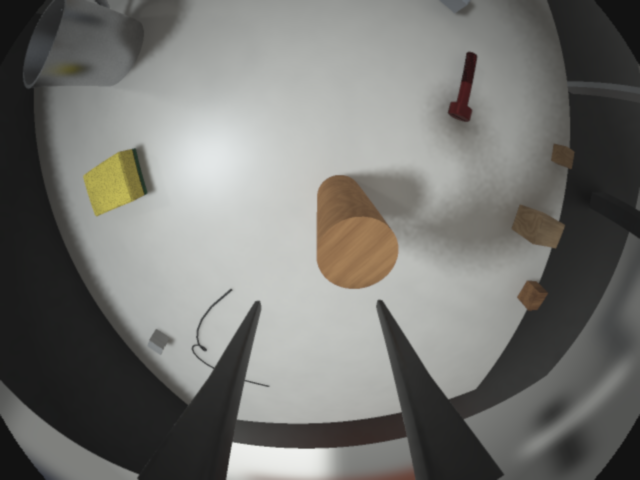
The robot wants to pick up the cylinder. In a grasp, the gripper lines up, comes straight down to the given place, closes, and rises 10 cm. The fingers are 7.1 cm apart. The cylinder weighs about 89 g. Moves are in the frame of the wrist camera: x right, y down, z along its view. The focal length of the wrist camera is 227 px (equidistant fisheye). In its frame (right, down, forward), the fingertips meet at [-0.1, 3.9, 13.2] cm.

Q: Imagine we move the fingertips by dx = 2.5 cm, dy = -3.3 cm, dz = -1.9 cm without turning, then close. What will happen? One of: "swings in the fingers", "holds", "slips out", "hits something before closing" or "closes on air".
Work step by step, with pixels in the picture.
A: Open fingertips: [297, 252] and [428, 250]
Their height above the table: 10.5 cm
Way in: clear.
The fingers overlap it by 0.3 cm from their tips.
Width at the pads: 4.1 cm
Once gripped, the pads press on it head-on.
Weight: about 89 g
Center of mass: [346, 217], 0.1 cm horizontally from the middle of where it's gripped
The pads can hold that.
Answer: holds
